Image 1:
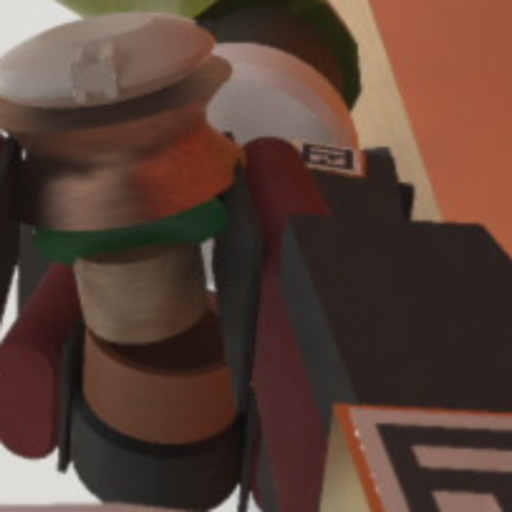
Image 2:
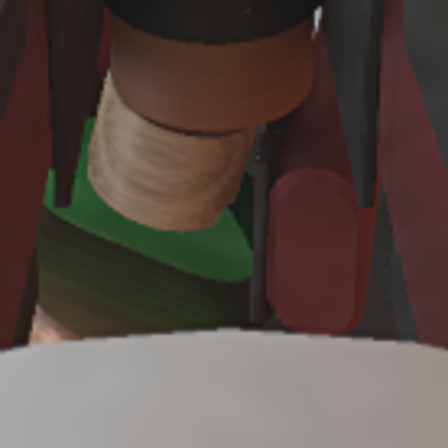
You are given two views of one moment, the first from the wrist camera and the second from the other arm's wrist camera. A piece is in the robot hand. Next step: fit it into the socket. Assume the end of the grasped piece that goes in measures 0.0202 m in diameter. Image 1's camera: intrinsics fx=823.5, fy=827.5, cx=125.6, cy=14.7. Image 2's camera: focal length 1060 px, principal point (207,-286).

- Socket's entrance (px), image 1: (166,325)
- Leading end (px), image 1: (147,307)
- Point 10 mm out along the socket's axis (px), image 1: (171,267)
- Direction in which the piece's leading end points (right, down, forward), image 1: [0.17, 0.97, 0.18]
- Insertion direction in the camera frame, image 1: [-0.06, 0.98, 0.21]
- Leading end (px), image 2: (185,88)
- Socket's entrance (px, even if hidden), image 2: (211,71)
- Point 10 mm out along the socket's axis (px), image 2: (211,141)
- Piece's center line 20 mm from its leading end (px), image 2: (150,218)
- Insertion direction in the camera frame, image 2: [0.01, -0.98, -0.21]
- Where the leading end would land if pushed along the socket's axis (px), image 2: (185,71)
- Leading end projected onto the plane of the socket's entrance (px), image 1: (146,321)
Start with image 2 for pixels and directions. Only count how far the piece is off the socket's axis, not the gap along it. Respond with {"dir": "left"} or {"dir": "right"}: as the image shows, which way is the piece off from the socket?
{"dir": "left"}
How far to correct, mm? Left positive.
-3.3 mm
